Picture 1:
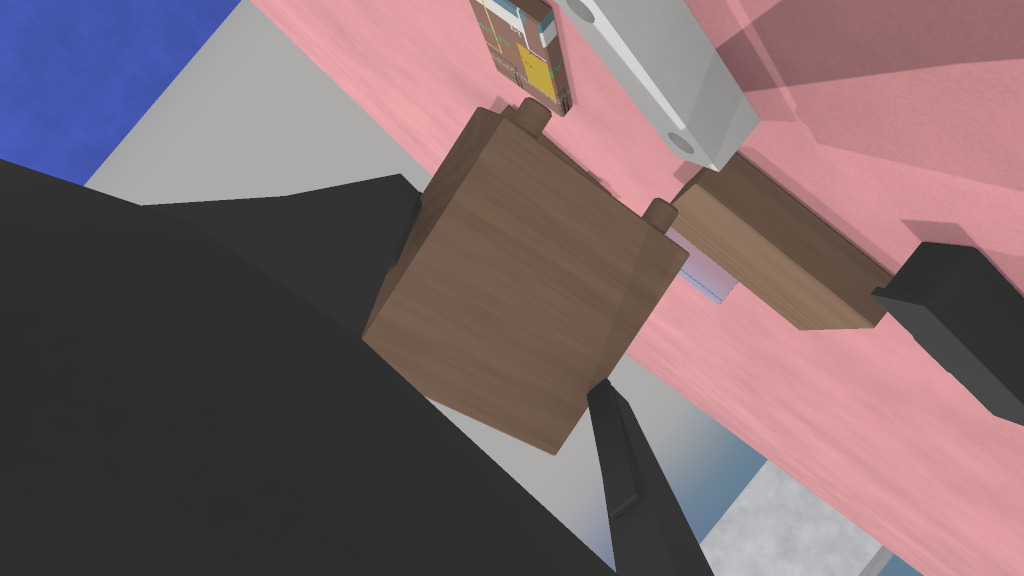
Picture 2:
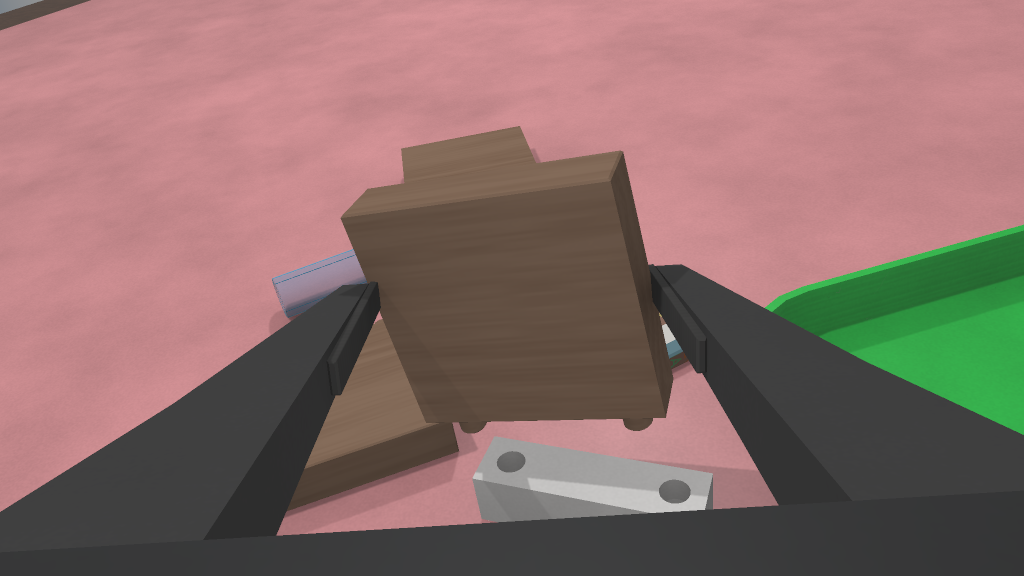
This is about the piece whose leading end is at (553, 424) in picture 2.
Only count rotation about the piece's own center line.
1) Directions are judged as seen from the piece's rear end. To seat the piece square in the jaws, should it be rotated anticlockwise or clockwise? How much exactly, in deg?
19° anticlockwise
